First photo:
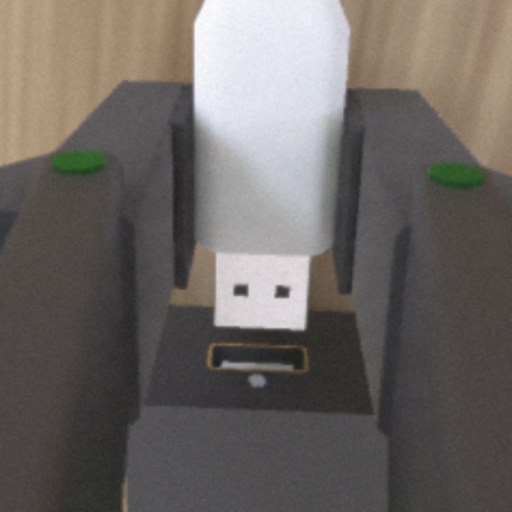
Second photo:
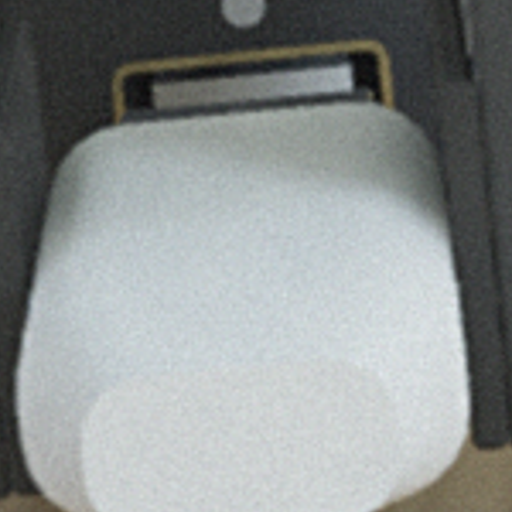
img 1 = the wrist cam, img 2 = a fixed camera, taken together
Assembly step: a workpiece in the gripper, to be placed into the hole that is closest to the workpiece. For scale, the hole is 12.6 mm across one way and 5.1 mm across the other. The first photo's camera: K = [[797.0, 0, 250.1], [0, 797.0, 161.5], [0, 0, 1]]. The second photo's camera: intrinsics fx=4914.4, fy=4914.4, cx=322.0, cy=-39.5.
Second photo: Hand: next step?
It's lined up and straight, so push it straight in.
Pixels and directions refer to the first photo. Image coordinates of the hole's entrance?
(257, 357)
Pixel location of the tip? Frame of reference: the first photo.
(260, 319)
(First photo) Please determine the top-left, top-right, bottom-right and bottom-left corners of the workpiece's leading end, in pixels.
(216, 309), (305, 312), (306, 331), (214, 327)
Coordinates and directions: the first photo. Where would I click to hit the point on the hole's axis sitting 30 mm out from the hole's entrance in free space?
(265, 150)
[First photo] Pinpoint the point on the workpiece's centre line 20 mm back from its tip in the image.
(266, 180)
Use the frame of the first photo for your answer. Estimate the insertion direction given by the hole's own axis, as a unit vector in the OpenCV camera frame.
[-0.03, 0.93, 0.36]
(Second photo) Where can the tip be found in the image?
(250, 144)
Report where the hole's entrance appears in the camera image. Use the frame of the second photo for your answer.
(254, 111)
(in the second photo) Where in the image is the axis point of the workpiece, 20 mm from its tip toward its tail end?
(246, 262)
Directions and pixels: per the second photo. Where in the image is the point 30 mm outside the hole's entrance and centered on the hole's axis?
(252, 284)
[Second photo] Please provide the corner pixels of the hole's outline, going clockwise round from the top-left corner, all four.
(119, 73), (378, 47), (388, 149), (131, 174)
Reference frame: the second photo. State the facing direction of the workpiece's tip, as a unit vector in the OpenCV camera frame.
[-0.01, -0.22, 0.98]
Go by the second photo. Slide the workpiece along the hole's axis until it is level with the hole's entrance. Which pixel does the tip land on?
(250, 113)
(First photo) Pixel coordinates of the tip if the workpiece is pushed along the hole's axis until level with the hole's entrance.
(259, 357)
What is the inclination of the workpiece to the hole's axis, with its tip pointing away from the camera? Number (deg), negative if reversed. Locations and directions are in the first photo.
0
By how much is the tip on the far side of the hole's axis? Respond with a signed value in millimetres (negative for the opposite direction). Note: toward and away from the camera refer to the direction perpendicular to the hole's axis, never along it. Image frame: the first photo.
0
